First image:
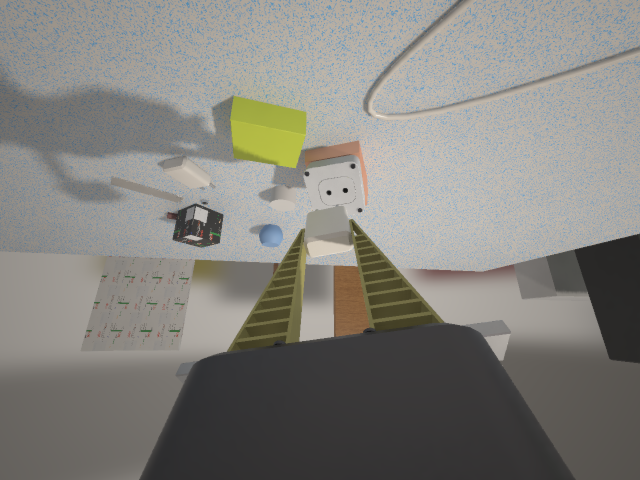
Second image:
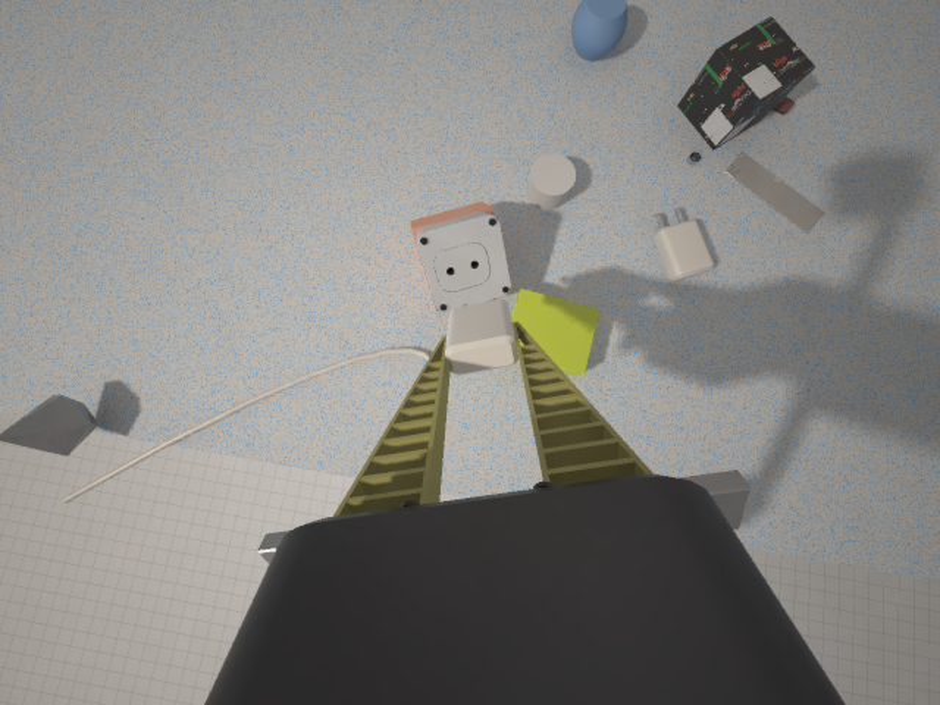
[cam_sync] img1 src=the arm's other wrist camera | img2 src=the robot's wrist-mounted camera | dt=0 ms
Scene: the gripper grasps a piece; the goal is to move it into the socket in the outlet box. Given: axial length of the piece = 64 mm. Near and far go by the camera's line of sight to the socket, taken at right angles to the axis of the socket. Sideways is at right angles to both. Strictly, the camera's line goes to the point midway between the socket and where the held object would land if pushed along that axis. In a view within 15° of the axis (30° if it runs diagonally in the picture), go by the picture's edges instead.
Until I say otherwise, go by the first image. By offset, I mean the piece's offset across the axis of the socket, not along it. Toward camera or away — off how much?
7.4 mm toward the camera.
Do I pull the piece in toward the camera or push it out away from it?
Push it out away from the camera, 7.4 mm.
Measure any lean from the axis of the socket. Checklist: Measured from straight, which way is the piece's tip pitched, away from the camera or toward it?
The tip is pitched 6° away from the camera.
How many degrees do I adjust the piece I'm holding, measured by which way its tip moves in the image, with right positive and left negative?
9°
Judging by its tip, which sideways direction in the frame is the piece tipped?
Left
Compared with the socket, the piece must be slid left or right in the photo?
Right
